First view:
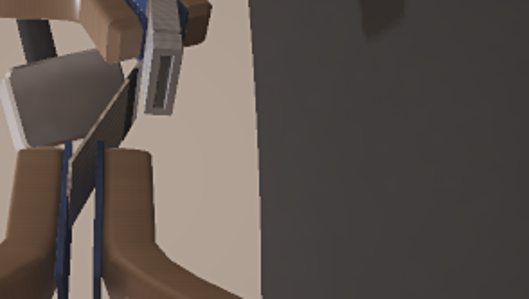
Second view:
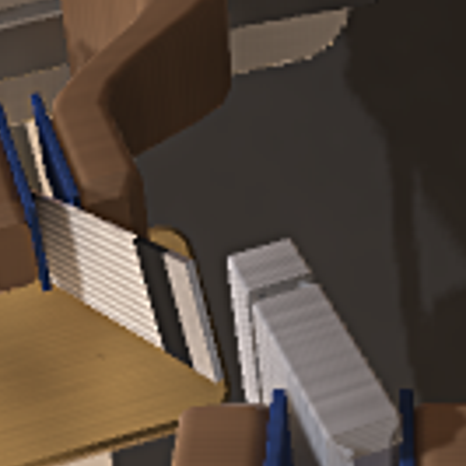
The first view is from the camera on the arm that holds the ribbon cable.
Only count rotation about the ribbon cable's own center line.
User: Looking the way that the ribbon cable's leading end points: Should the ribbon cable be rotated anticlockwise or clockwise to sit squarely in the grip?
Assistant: anticlockwise
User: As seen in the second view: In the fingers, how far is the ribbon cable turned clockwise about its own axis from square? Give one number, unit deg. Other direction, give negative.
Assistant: -4
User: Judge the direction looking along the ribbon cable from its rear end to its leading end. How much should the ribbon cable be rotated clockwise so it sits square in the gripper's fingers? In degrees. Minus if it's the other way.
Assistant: -4
